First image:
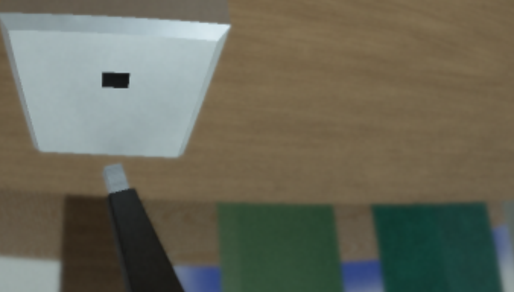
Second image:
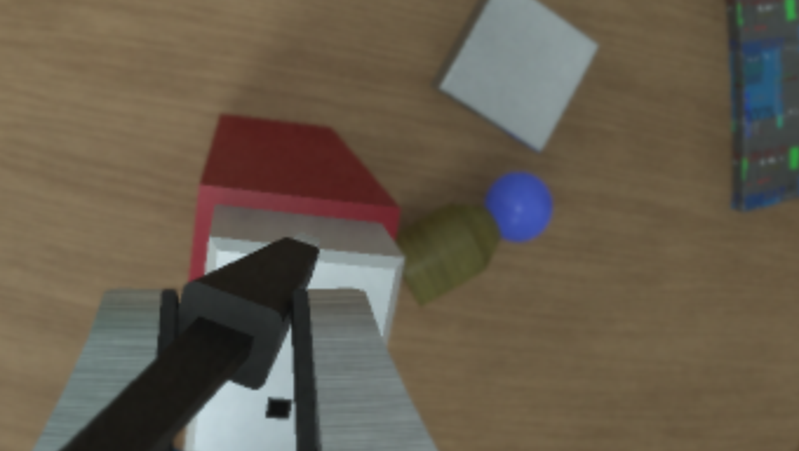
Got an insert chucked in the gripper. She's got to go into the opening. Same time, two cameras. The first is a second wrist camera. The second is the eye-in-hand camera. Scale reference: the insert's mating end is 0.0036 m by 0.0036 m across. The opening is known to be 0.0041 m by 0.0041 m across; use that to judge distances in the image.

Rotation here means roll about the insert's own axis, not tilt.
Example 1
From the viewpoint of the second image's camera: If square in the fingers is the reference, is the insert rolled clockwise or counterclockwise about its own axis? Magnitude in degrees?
clockwise, 14.1 deg
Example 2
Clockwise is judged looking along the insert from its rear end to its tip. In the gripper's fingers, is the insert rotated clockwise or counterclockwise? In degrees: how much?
clockwise, 14.1 deg
